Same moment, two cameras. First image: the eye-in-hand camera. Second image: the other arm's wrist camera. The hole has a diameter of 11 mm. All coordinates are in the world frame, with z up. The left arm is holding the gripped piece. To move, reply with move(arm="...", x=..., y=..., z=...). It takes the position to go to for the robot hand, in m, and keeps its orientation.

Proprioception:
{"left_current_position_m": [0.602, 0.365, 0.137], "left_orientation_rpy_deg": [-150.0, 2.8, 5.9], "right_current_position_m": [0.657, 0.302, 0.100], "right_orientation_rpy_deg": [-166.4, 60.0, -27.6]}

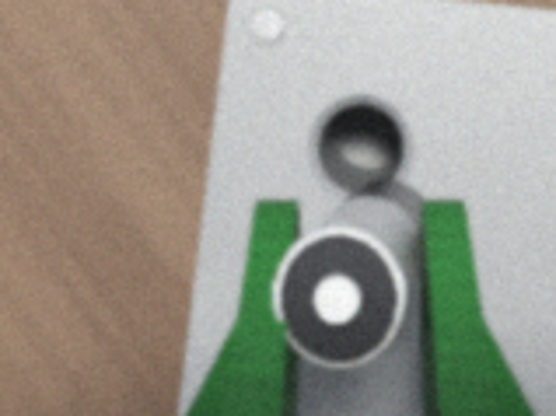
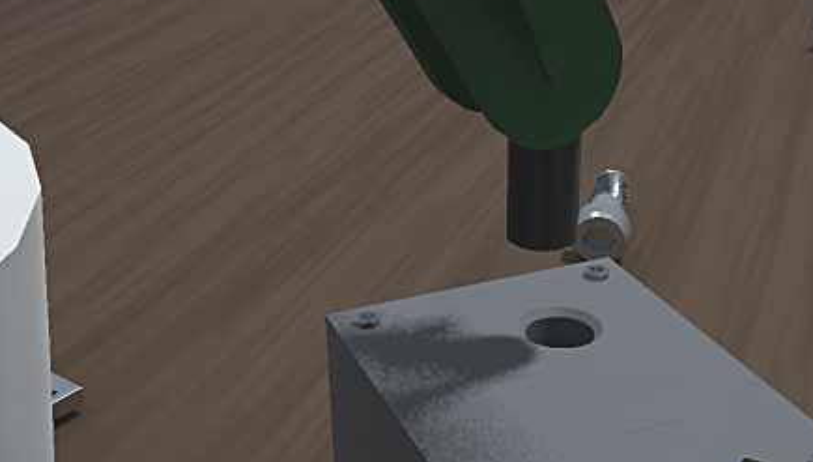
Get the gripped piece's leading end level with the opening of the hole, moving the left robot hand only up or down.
move(arm="left", x=0.602, y=0.365, z=0.118)
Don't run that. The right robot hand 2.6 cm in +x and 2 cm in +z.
move(arm="right", x=0.683, y=0.302, z=0.120)
